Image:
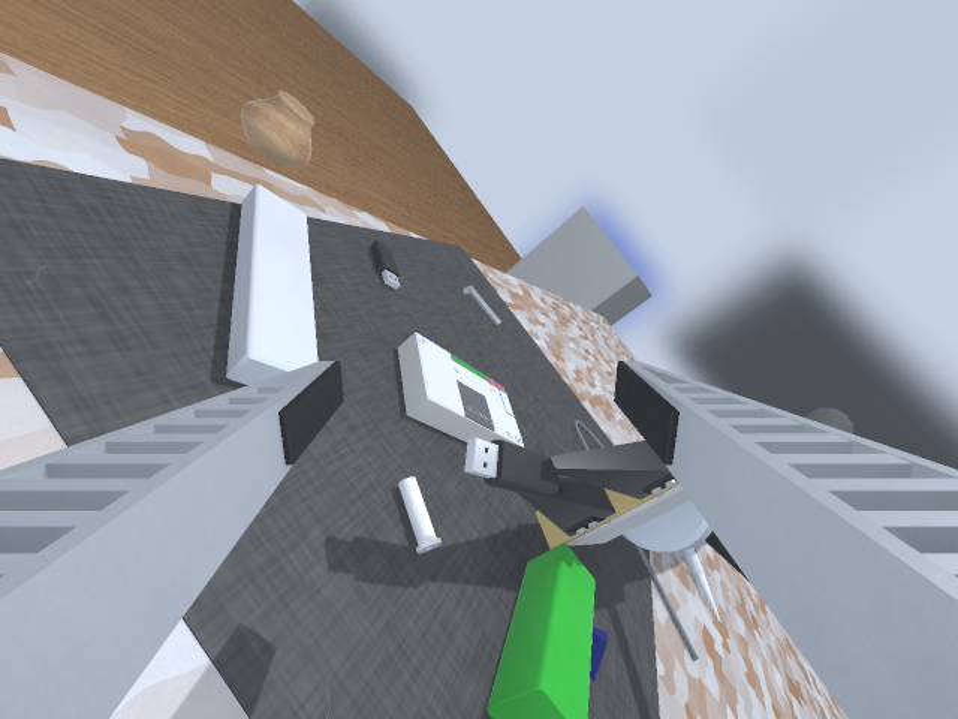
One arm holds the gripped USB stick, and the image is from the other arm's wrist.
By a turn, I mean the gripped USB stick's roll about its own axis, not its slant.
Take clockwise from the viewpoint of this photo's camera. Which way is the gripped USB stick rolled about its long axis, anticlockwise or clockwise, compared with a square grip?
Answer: Clockwise

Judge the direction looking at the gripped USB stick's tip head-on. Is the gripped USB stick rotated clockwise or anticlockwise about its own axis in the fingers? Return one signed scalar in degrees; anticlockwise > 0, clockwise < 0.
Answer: -26
